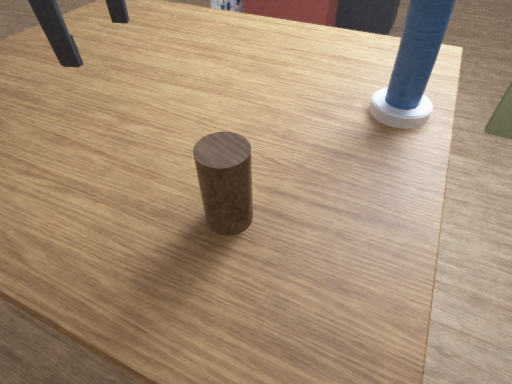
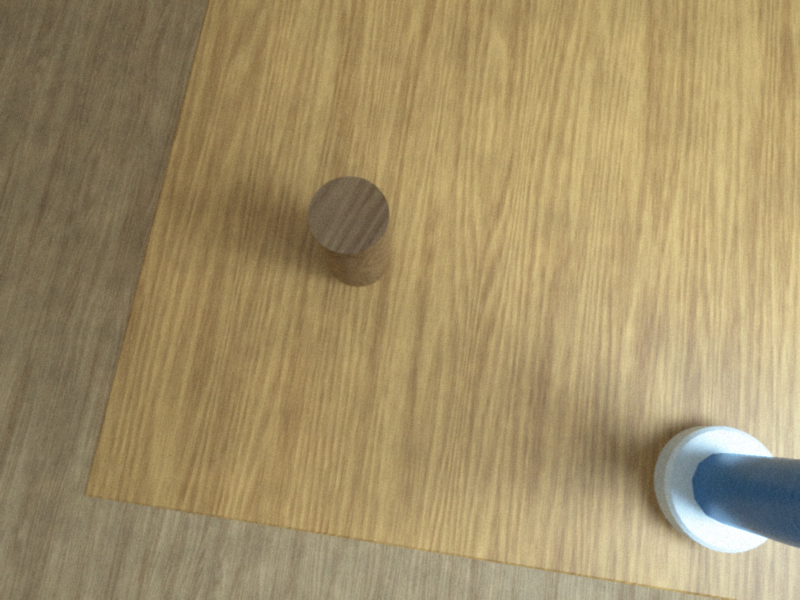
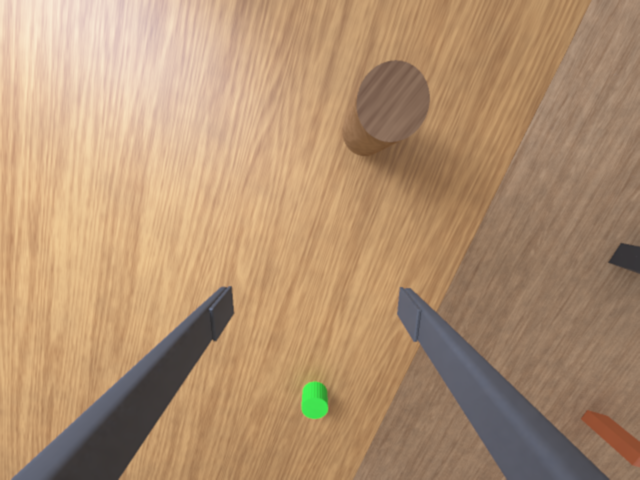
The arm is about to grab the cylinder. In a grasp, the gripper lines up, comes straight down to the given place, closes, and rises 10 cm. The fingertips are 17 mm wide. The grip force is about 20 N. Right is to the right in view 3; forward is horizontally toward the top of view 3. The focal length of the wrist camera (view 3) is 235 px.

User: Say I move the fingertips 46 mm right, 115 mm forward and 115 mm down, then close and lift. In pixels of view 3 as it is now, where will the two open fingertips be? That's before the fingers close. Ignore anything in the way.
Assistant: (316, 124) and (416, 125)

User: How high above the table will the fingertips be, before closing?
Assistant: 56 mm

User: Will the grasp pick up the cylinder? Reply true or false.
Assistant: true

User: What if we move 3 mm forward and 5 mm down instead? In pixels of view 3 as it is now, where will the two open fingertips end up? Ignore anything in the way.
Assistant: (236, 290) and (395, 291)

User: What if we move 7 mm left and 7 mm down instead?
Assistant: (226, 293) and (382, 294)

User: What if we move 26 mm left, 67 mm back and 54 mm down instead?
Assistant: (232, 341) and (340, 341)

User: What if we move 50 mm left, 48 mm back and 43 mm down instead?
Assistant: (193, 329) and (311, 330)

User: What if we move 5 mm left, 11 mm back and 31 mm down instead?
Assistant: (242, 292) and (374, 293)

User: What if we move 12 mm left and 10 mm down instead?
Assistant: (219, 291) and (372, 292)

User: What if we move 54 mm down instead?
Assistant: (257, 266) and (374, 266)

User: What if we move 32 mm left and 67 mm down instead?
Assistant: (222, 260) and (333, 261)
